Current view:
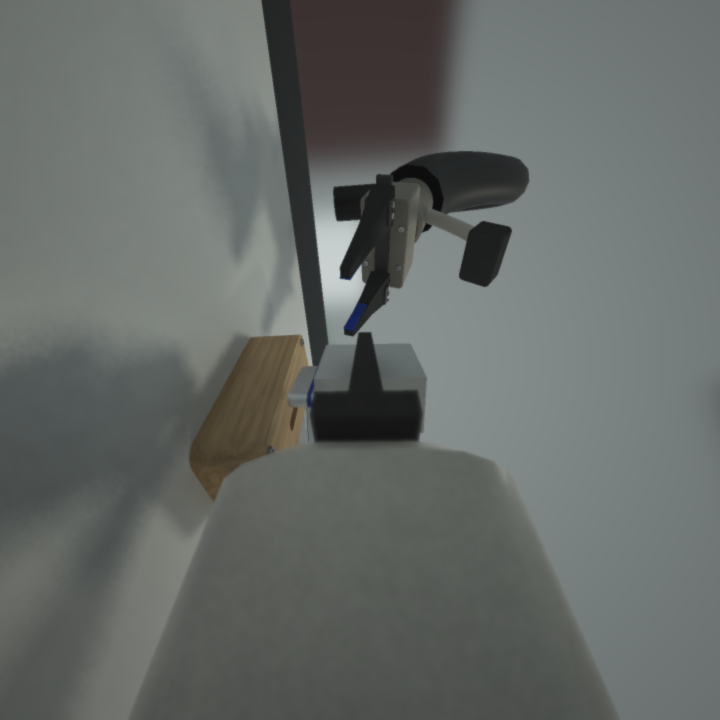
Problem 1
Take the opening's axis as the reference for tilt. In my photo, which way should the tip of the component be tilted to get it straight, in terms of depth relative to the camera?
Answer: Away from the camera
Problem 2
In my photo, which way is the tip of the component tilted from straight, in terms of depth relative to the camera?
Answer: Toward the camera
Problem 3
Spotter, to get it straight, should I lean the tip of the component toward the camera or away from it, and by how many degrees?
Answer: Away from the camera, 2°
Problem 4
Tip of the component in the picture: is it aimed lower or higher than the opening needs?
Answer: higher
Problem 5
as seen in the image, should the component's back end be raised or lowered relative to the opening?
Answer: it should be raised.
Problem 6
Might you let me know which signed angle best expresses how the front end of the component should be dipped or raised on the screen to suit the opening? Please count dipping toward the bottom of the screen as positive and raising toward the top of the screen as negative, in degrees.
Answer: +2°
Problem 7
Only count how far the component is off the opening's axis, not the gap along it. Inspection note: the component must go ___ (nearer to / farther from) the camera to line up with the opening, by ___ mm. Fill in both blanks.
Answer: Farther from, 30 mm
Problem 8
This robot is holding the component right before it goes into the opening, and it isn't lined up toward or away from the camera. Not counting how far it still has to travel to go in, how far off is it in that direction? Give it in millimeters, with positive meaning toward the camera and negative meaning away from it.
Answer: +30 mm
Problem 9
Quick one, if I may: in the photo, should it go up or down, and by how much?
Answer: Down, 9 mm
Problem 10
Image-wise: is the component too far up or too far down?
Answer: Too far up
